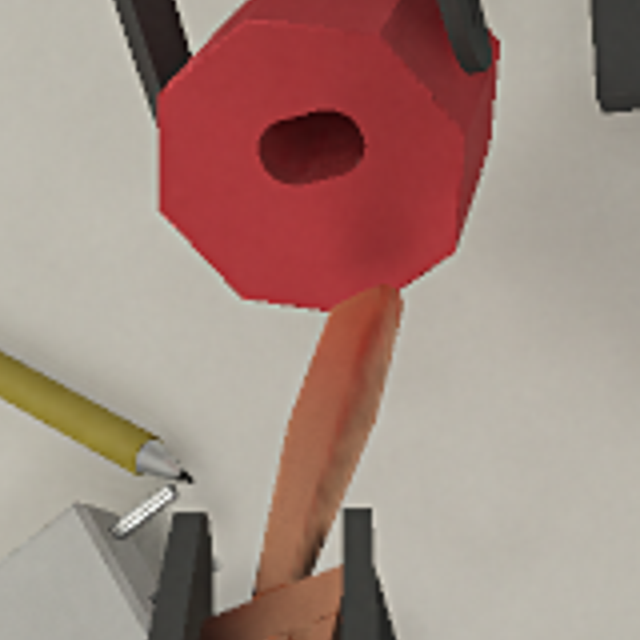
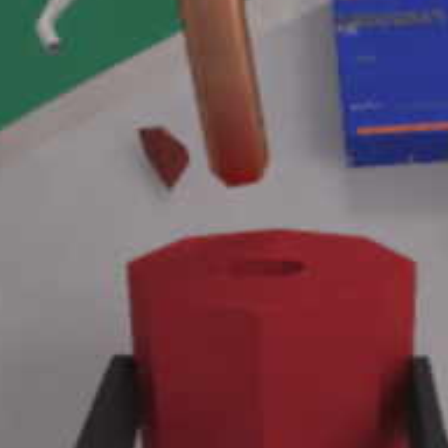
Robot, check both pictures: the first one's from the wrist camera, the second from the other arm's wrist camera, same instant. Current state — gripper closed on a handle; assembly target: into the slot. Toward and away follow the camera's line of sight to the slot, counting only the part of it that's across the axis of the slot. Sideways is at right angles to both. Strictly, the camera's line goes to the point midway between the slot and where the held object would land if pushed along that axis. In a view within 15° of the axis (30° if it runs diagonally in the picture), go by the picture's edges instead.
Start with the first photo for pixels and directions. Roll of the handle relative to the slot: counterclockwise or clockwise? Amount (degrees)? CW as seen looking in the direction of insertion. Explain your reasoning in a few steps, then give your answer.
Across its leading end, its midline runs from (347, 313) to (389, 294)
Matched to the slot, that would run from (345, 309) to (391, 297)
So it's rolled about 10° counterclockwise
Answer: 10° counterclockwise
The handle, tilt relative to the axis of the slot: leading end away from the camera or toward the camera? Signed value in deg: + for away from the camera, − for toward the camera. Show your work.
If it were straight, the handle would be seen about 31° from end-on
It's seen about 20° from end-on
Its rear end leans 31 - 20 = 11° toward the camera, so its leading end points away from the camera
Answer: 11
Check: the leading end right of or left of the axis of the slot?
Right
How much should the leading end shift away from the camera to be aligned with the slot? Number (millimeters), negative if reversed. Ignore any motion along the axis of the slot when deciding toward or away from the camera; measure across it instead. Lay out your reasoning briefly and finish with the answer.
The first photo: leading end at (368, 303), slot at (310, 148)
The second photo: leading end at (243, 182), slot at (255, 267)
Let g be the gap along the axis, d the offset away from the first photo's camera, and s the offset to the right in the first photo
s ≈ 19.6 mm
In the first photo it looks 16.8 mm out along the axis: 0.45 g + 0.89 d - 0.08 s = 16.8
In the second photo it looks 17.8 mm out along the axis: 0.96 g + 0.18 d + 0.2 s = 17.8
Solving: g = 11.7 mm, d = 14.7 mm
Answer: -14.7
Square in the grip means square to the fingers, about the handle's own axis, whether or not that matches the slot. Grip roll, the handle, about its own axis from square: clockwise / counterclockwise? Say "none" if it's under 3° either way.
Counterclockwise
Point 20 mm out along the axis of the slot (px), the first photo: (280, 199)
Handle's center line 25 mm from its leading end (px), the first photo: (350, 361)
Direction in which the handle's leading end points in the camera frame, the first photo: [0.13, -0.40, 0.91]
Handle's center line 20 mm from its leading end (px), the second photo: (226, 90)
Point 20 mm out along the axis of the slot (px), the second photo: (253, 160)
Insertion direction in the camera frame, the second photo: [0.00, 0.95, 0.31]
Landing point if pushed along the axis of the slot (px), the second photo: (244, 236)
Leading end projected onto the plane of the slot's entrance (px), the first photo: (382, 270)
